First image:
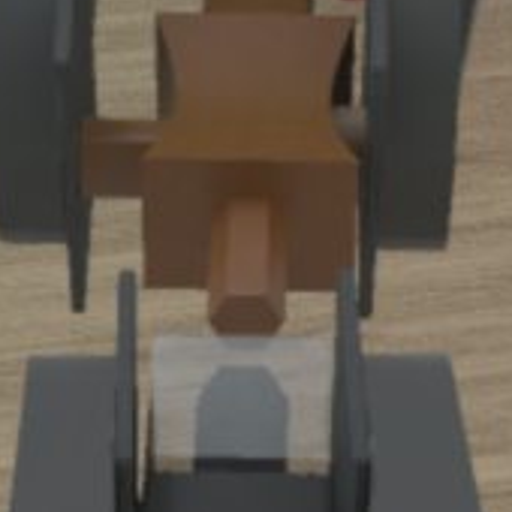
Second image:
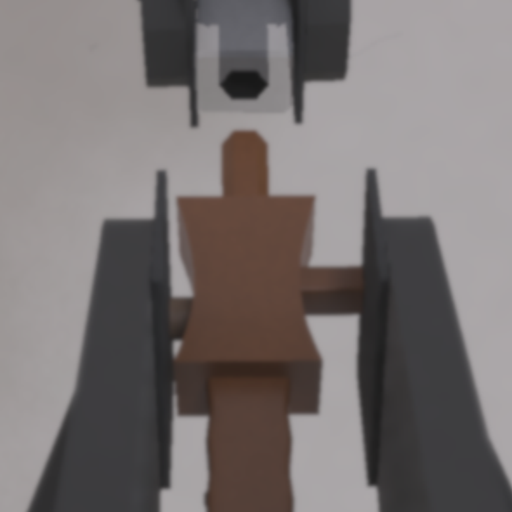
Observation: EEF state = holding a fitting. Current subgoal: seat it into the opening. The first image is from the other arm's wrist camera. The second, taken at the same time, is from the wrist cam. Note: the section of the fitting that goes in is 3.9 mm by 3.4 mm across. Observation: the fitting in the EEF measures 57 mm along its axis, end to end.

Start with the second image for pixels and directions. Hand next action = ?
It's lined up and straight, so push it straight in.
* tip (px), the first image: (245, 322)
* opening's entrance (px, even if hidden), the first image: (242, 398)
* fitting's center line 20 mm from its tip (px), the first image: (253, 116)
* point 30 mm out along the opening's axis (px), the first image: (254, 84)
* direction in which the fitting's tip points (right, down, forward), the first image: [-0.03, 0.60, -0.80]
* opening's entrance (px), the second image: (243, 85)
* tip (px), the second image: (244, 142)
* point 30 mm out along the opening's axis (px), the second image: (248, 380)
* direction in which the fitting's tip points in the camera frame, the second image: [-0.02, -0.83, 0.56]
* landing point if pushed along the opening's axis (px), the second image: (243, 85)
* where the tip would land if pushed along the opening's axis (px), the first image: (242, 398)
